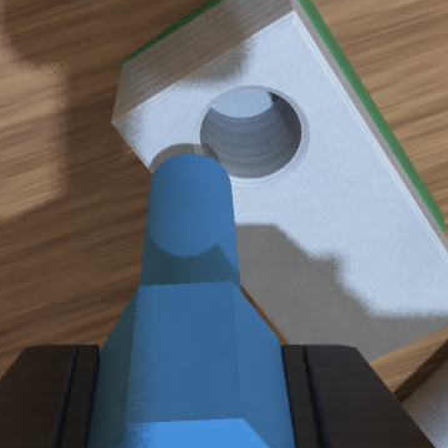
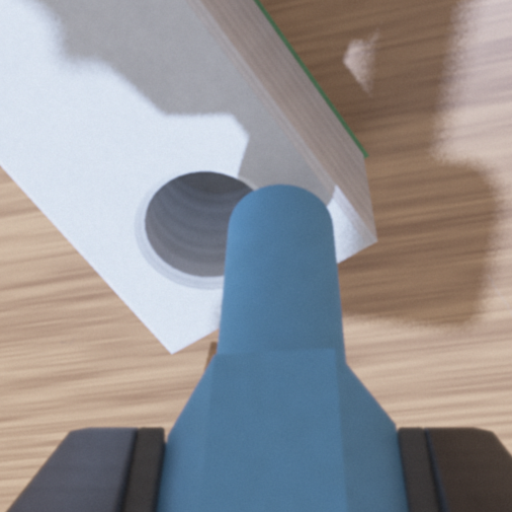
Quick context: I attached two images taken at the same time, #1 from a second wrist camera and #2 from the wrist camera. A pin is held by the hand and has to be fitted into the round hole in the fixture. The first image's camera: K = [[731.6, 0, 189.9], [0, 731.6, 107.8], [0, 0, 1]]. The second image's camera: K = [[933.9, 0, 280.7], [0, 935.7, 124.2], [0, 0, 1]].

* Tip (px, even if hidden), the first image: (190, 185)
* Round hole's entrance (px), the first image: (251, 138)
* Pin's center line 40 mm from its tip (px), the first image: (190, 373)
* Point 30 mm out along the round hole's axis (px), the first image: (268, 247)
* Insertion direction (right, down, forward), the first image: [0.00, -0.44, 0.90]
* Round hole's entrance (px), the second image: (206, 230)
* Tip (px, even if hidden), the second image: (281, 225)
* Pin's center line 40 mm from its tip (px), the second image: (281, 466)
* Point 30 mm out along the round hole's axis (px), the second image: (186, 381)
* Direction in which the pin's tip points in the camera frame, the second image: [0.00, -0.44, 0.90]
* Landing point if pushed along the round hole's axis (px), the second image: (281, 198)
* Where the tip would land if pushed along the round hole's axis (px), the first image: (190, 164)
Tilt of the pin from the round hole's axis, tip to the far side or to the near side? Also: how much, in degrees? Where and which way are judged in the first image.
0 degrees
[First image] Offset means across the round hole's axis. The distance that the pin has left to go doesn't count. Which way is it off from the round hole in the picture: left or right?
Left
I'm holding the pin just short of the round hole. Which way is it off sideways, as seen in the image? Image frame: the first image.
Left.
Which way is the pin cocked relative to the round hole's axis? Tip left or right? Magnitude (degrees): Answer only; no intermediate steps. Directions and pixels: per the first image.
0 degrees
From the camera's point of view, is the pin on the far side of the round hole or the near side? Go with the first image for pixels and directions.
The far side
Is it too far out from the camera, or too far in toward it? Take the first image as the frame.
Too far out from the camera, 4.2 mm.
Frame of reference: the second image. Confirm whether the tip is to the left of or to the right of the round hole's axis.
Right
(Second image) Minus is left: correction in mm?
-9.8 mm
